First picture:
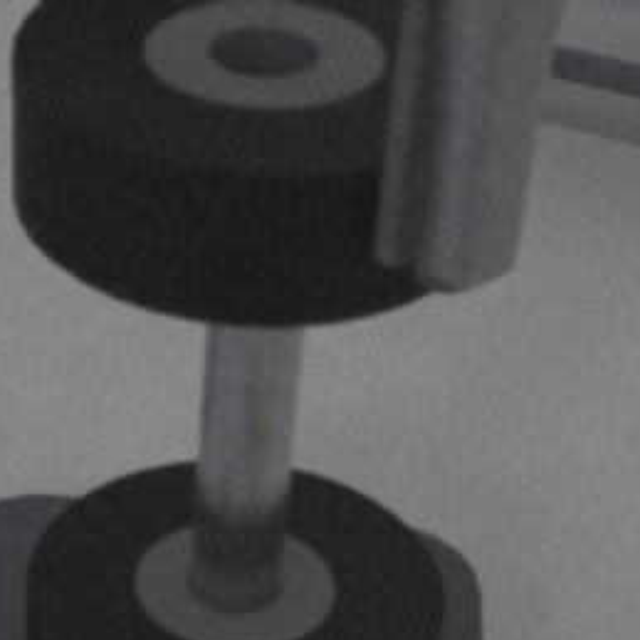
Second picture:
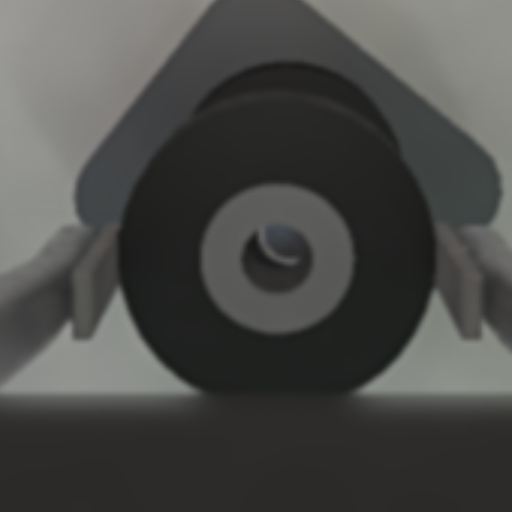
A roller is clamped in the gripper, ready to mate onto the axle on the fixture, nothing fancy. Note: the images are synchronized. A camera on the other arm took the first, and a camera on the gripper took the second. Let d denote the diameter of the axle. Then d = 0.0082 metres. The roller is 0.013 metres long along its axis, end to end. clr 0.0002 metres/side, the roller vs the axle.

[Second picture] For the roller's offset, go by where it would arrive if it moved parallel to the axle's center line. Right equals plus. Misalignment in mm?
-1.6 mm

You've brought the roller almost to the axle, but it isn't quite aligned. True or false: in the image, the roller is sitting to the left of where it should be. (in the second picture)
True

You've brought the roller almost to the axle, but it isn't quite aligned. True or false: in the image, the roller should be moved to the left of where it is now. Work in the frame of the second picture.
False
